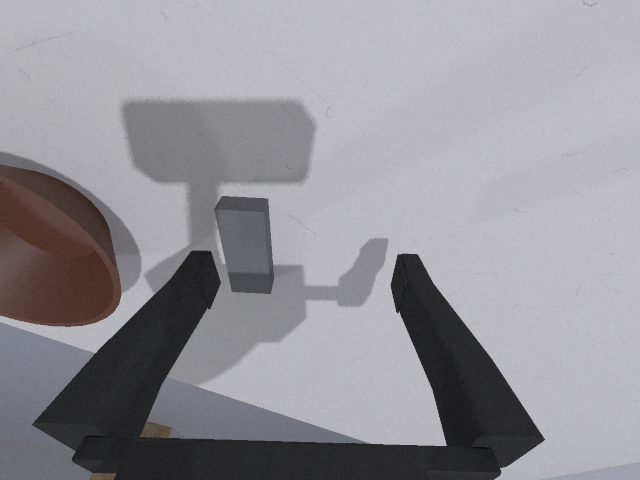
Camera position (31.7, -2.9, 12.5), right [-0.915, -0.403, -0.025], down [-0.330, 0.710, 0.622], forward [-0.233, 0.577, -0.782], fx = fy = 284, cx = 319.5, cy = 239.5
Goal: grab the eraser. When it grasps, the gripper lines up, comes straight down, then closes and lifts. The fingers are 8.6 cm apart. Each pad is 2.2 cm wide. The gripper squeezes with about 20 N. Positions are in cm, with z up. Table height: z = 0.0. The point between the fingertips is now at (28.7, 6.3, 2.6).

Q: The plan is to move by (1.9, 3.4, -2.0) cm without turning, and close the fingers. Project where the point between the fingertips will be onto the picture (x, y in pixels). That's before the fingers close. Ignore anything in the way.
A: (255, 273)

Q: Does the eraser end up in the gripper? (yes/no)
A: yes

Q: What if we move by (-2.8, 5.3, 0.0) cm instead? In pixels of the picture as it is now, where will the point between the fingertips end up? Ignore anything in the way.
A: (314, 338)

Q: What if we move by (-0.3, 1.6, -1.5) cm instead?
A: (300, 270)

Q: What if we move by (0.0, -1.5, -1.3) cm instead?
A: (317, 229)
